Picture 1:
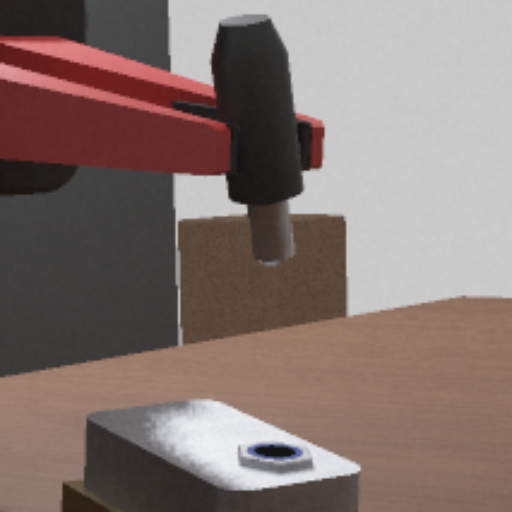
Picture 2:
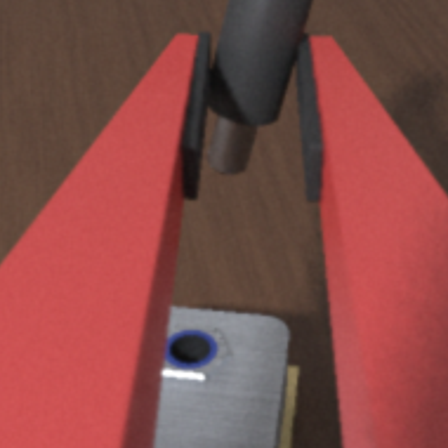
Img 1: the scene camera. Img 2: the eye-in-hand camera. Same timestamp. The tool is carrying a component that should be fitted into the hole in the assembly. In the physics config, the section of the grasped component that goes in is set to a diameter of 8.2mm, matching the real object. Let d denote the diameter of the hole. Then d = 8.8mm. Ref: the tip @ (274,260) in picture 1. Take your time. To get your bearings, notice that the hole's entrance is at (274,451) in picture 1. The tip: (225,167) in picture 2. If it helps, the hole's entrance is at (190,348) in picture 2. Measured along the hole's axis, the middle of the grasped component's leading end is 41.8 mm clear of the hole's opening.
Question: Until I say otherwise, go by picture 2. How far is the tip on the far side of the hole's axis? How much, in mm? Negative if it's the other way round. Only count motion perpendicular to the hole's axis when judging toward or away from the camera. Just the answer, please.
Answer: 5
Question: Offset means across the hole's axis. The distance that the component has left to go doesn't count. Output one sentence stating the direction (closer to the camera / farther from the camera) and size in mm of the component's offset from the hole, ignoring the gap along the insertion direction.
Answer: The component is 5 mm farther from the camera.
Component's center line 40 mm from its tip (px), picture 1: (249,61)
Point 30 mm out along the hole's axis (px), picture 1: (282,310)
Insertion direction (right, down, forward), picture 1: [-0.07, 0.98, 0.21]
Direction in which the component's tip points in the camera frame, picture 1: [0.10, 0.93, 0.36]
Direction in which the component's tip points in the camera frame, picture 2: [-0.24, 0.88, 0.42]
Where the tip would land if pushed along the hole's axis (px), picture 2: (226,332)
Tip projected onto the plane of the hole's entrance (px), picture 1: (264,463)
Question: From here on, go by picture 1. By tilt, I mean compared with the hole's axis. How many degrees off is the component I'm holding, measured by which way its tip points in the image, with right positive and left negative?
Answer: 10°
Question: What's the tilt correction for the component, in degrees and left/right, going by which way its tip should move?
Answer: 10° left
